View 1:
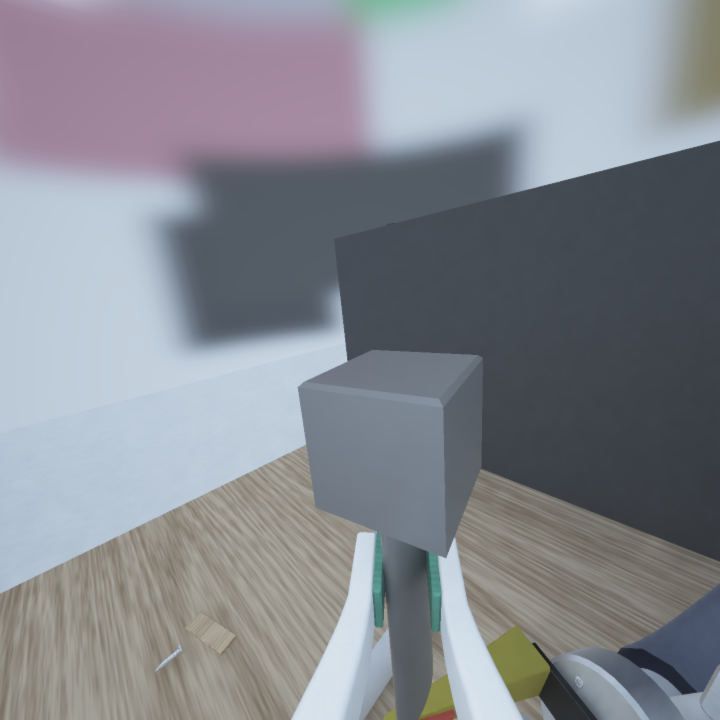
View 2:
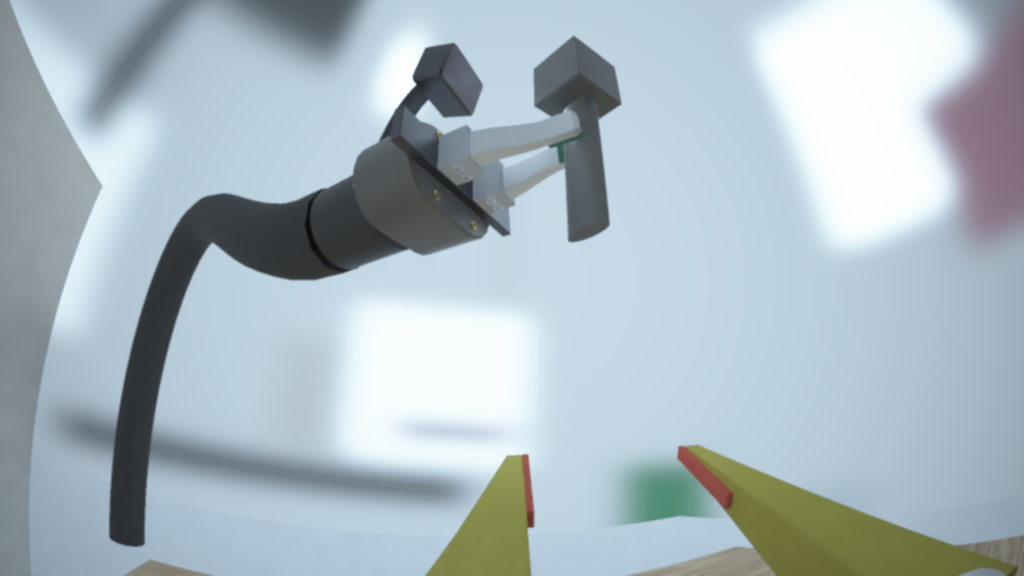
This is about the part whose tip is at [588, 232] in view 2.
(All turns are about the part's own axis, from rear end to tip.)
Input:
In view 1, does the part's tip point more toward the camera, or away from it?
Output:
away
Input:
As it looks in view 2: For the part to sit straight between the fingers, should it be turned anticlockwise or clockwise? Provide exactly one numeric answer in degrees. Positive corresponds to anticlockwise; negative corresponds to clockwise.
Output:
-25
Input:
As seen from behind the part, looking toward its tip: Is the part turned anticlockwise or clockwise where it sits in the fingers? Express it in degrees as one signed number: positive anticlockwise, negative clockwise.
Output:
-25
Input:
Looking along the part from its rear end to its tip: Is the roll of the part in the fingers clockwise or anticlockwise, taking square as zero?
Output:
clockwise
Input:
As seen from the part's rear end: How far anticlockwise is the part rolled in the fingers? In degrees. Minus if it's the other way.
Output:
-25
